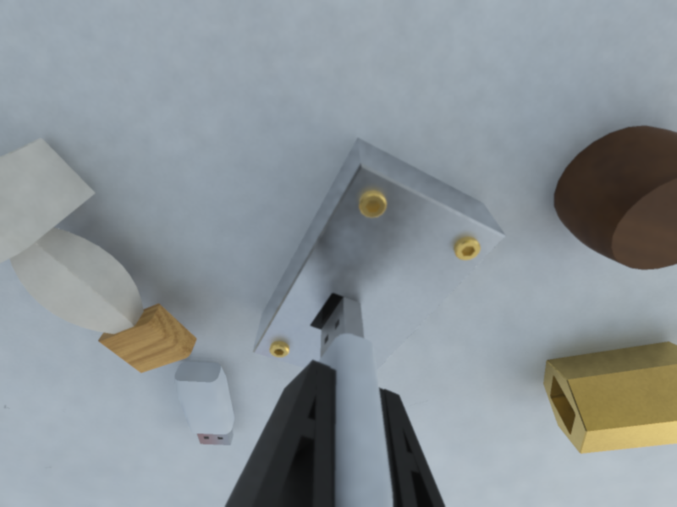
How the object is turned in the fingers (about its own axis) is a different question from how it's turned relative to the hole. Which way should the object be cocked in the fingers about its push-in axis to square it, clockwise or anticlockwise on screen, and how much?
clockwise, 6.6°
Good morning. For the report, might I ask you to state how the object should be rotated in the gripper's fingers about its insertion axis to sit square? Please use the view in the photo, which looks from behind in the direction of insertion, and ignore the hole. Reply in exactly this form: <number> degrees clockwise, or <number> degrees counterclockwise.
6.6 degrees clockwise
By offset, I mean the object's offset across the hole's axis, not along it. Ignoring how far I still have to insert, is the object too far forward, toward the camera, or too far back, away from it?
It's too far back.
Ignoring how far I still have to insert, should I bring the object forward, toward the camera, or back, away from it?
I should bring it forward.
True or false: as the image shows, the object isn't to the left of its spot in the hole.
True
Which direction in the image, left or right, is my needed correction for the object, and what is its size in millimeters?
Left, 2.5 mm
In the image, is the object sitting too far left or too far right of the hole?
Right
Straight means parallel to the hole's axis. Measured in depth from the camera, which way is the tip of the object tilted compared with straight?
Away from the camera
